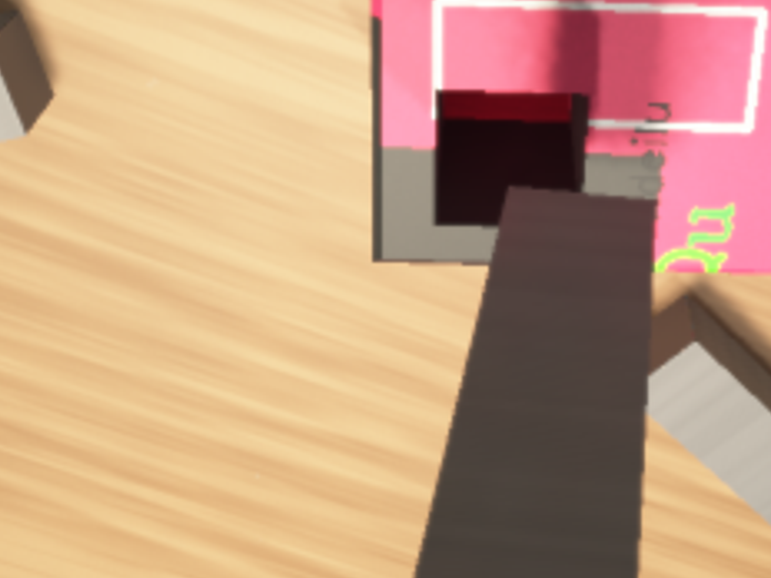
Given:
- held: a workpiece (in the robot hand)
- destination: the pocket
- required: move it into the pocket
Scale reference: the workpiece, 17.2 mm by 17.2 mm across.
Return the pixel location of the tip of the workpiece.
(578, 255)
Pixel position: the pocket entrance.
(510, 161)
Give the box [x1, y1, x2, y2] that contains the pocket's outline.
[433, 88, 590, 229]
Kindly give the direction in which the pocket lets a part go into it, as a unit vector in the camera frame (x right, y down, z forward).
[-0.01, -0.45, 0.89]
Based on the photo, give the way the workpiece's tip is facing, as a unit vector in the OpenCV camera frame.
[0.11, -0.48, 0.87]
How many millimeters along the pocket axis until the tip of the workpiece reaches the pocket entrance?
27 mm
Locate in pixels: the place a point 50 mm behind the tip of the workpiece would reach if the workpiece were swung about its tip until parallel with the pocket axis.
(605, 543)
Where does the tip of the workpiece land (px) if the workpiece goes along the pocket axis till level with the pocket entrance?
(569, 155)
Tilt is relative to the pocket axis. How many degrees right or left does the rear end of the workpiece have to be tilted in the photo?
6.9° right.
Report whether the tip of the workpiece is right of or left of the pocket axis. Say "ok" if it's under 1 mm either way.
right
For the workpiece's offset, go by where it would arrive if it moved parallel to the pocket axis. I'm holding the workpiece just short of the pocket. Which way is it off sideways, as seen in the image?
Right.
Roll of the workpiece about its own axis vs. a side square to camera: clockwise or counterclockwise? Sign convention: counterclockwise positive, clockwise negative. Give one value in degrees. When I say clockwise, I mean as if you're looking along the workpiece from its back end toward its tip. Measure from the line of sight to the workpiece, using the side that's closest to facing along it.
3.4
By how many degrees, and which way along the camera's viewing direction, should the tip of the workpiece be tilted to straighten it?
1.6° away from the camera
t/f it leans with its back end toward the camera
false
